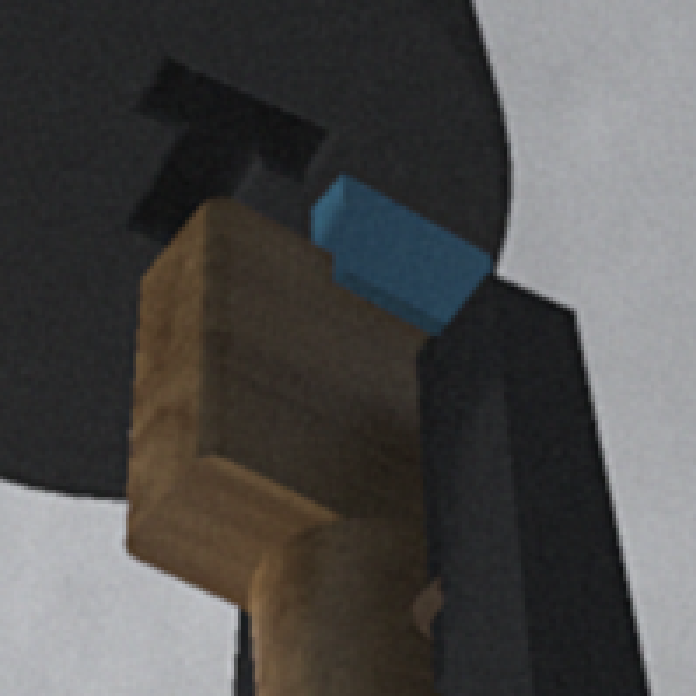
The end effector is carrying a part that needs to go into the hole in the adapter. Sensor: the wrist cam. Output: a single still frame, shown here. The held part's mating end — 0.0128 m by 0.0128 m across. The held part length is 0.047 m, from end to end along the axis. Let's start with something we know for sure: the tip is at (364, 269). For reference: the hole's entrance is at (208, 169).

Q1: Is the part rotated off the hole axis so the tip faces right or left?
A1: right

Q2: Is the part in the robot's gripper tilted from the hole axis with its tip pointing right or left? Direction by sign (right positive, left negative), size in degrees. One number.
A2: 5

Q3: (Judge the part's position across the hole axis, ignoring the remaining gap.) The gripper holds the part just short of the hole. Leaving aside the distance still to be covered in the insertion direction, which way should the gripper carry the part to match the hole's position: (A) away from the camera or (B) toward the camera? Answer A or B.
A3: B

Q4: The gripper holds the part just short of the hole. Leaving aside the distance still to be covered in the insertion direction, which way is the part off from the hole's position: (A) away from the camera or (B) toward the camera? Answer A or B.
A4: A

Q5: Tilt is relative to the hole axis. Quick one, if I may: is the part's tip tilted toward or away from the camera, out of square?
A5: Toward

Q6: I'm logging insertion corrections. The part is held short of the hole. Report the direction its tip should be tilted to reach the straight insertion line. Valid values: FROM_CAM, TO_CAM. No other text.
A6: FROM_CAM

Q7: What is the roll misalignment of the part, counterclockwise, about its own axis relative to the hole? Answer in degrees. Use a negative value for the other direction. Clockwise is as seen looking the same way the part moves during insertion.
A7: -5

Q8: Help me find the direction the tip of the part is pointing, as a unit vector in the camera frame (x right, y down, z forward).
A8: [0.00, -0.71, 0.70]

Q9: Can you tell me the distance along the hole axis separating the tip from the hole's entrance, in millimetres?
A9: 7.8 mm

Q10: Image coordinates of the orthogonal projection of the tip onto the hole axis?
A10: (213, 229)

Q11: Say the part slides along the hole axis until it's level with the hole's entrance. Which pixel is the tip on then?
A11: (353, 209)

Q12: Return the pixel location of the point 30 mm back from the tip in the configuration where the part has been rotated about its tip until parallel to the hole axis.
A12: (411, 541)
